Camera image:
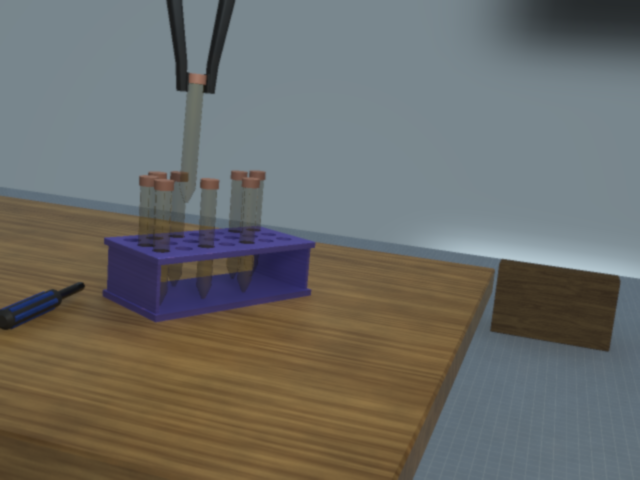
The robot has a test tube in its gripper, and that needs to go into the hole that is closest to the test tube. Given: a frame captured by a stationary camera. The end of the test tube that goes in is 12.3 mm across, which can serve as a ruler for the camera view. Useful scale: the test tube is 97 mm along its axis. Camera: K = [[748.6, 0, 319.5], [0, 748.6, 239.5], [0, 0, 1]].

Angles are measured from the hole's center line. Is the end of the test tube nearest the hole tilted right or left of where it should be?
left
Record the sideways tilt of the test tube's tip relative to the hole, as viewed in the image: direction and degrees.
Left, 2°
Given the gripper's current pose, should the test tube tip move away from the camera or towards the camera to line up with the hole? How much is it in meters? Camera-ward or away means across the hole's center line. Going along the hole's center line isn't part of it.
Hard to tell from this view: somewhere between 0.0090 m towards and 0.0070 m away. A closer look or another angle would help.
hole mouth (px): (184, 248)
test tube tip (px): (186, 202)
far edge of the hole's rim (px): (184, 246)
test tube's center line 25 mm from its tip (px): (188, 169)
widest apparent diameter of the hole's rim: 18 px
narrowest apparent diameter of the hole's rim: 4 px
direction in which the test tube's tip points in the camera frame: [-0.11, 0.98, 0.16]
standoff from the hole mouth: 0.0365 m
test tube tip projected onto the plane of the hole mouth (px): (183, 248)
